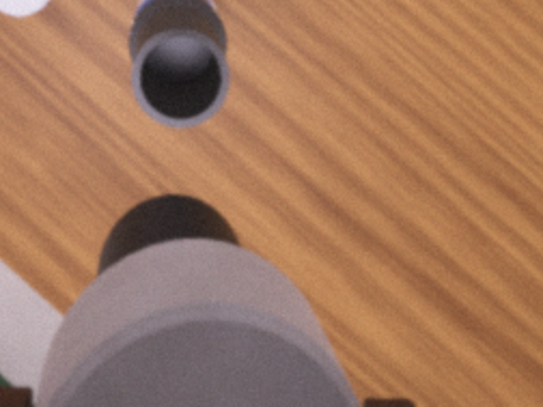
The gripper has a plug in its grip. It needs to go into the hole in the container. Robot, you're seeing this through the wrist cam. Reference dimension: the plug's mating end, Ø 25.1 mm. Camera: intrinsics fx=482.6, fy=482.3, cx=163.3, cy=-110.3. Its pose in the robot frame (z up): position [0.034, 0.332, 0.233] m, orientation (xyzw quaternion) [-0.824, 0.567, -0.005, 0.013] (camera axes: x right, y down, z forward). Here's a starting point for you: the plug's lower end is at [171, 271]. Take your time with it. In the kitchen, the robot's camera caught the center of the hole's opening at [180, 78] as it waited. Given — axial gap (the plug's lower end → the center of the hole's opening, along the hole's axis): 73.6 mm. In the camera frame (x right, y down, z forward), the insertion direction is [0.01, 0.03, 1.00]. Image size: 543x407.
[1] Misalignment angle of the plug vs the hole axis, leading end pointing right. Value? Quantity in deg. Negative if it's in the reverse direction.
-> -5
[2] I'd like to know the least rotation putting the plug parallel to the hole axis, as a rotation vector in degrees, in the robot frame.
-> [-3, -6, 0]
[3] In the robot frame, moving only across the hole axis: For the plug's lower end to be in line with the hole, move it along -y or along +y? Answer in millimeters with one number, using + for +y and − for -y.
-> -1.7
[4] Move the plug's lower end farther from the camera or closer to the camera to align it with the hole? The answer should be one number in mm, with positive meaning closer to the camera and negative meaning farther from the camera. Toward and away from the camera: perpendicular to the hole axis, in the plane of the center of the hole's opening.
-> 4.5
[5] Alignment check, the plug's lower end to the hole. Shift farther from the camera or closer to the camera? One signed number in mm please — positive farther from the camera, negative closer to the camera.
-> -4.5
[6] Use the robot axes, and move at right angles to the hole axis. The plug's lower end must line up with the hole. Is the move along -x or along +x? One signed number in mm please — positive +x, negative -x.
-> 5.6
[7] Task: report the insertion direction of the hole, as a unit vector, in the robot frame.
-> [0.00, 0.00, -1.00]
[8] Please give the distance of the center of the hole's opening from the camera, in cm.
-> 16.3 cm
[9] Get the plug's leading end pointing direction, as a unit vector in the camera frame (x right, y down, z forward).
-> [-0.08, 0.10, 0.99]
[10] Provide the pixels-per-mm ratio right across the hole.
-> 3.2
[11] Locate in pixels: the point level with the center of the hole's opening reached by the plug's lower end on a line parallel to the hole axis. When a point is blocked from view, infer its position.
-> [169, 93]
